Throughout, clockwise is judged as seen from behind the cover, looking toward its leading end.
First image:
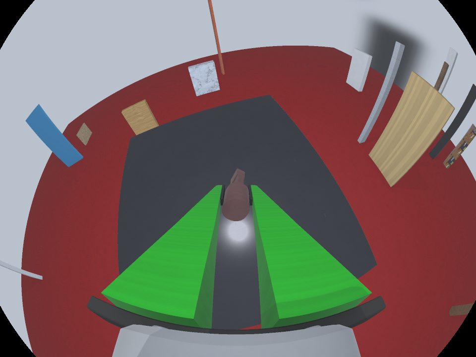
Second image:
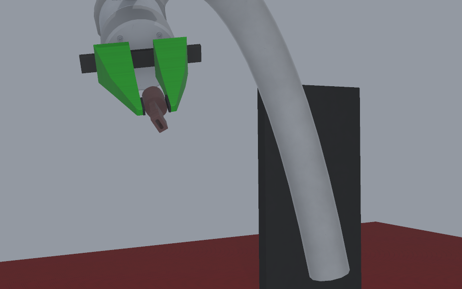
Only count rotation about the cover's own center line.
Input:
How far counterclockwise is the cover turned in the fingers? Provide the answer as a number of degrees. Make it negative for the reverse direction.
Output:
-26
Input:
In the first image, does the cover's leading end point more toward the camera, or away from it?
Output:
away
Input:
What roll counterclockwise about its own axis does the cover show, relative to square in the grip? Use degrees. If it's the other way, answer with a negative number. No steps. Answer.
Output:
-26
